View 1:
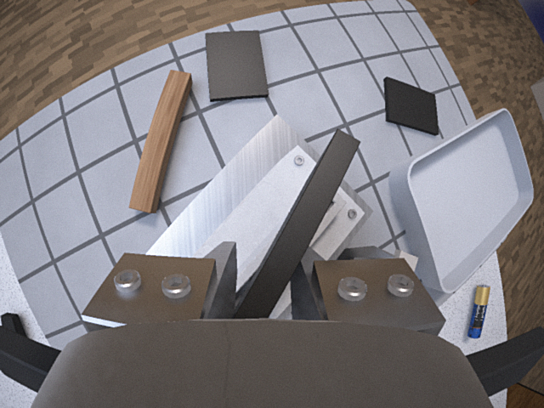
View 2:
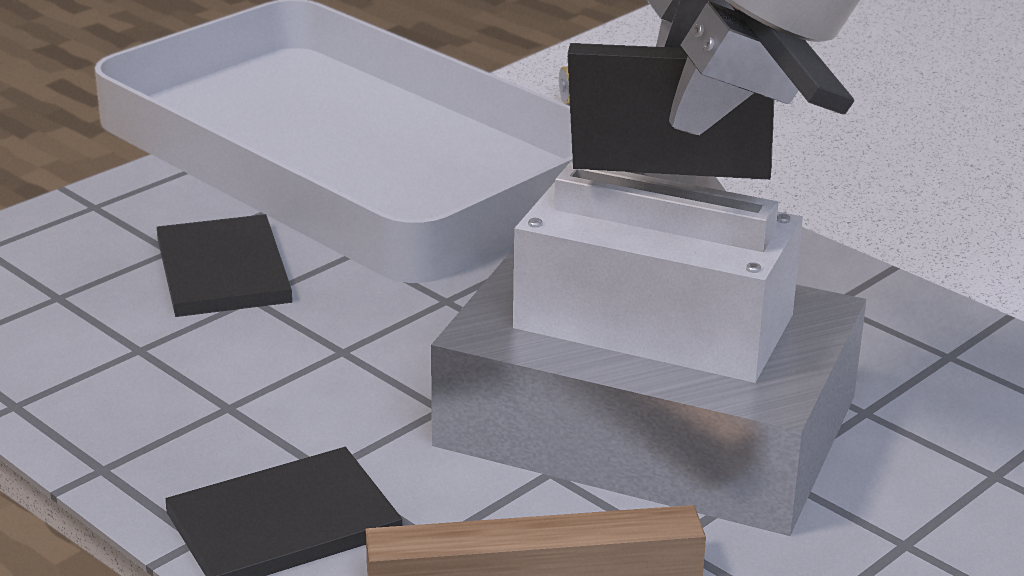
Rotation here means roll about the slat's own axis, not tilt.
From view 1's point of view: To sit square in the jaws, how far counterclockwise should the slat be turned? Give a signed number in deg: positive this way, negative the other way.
+28
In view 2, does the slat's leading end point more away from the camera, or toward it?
away
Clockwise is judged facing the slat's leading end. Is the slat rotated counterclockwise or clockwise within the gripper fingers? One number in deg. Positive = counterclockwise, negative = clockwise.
+28
